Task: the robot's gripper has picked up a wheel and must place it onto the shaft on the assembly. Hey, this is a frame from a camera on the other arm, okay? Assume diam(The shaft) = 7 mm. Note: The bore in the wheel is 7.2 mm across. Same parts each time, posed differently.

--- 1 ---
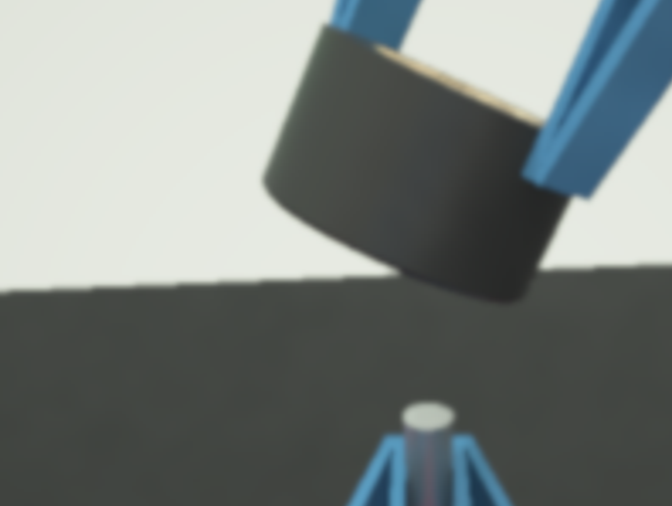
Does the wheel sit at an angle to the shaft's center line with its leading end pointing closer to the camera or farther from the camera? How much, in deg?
Closer, 11°
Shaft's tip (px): (428, 416)

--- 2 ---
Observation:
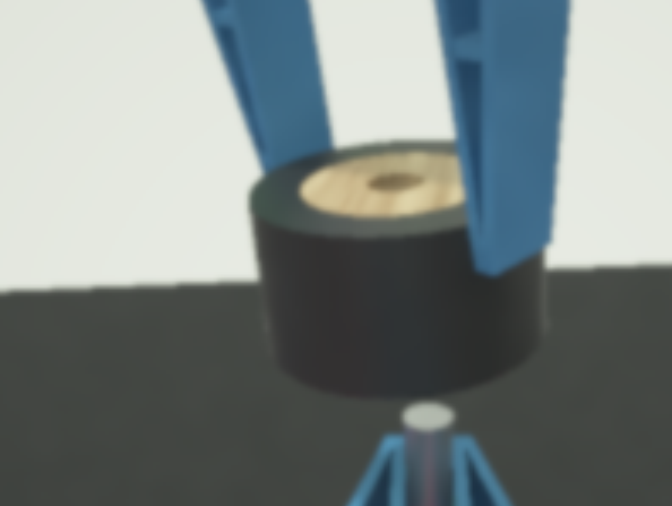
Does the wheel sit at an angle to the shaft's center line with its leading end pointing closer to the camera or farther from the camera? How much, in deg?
Closer, 1°
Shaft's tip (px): (428, 416)
